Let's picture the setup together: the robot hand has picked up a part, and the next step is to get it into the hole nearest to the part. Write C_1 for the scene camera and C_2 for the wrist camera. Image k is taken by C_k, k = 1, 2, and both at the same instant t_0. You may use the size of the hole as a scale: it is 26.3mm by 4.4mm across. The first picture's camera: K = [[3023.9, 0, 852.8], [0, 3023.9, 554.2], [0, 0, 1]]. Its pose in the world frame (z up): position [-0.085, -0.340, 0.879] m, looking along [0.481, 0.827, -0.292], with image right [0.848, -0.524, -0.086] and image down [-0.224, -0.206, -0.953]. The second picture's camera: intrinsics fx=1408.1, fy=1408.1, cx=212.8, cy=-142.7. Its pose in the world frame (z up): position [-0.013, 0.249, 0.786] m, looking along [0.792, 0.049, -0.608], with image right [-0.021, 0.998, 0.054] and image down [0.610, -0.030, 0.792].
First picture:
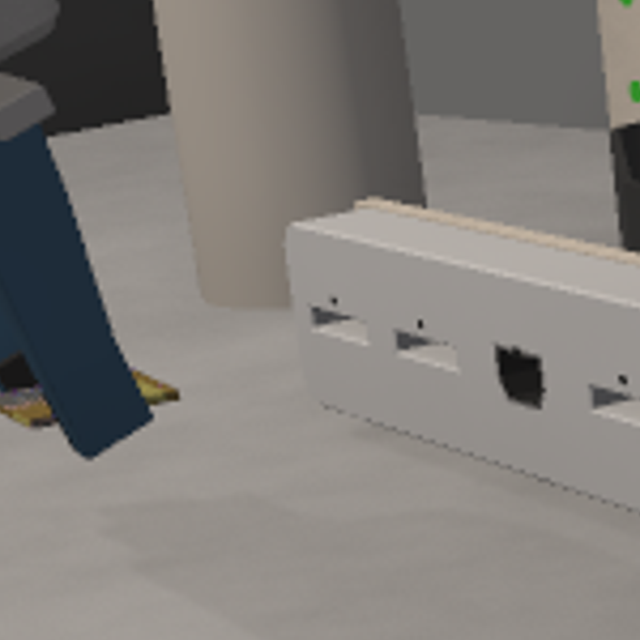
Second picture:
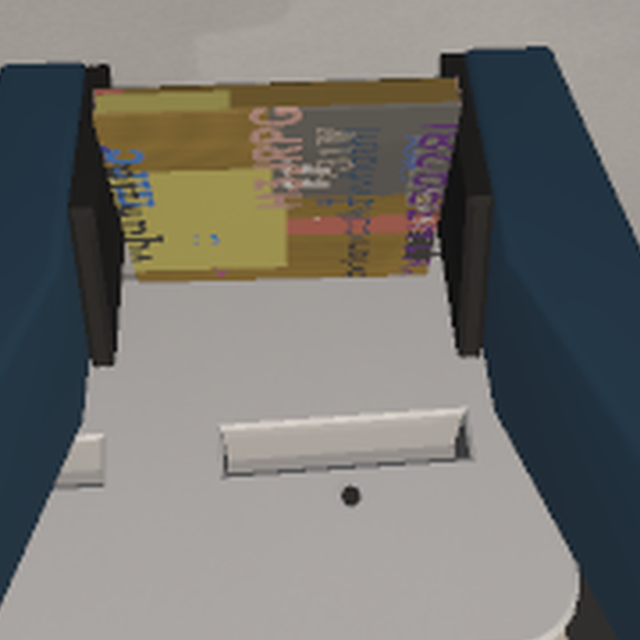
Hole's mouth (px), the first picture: [337, 325]
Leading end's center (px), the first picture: [156, 383]
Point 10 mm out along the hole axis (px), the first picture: [295, 334]
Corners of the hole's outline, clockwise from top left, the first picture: [309, 307], [364, 323], [367, 343], [312, 327]
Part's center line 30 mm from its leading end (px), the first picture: [17, 411]
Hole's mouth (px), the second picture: [345, 442]
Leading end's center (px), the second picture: [281, 267]
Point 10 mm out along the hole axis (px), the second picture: [347, 415]
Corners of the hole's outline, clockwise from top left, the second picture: [222, 429], [463, 412], [470, 455], [224, 472]
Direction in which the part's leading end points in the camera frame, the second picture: [0.05, 0.59, 0.81]
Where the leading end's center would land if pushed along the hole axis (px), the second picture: [287, 422]
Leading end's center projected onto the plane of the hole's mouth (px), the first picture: [352, 340]

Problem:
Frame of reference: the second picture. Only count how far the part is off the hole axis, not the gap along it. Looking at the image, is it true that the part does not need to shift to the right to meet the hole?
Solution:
No

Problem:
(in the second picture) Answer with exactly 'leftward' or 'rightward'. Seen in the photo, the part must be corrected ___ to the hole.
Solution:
rightward

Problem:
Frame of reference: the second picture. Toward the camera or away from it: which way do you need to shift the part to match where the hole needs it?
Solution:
Toward

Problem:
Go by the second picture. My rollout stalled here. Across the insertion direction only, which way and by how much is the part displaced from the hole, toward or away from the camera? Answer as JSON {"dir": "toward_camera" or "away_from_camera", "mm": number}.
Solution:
{"dir": "away_from_camera", "mm": 1.7}

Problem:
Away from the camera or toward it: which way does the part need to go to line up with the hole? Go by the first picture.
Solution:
away
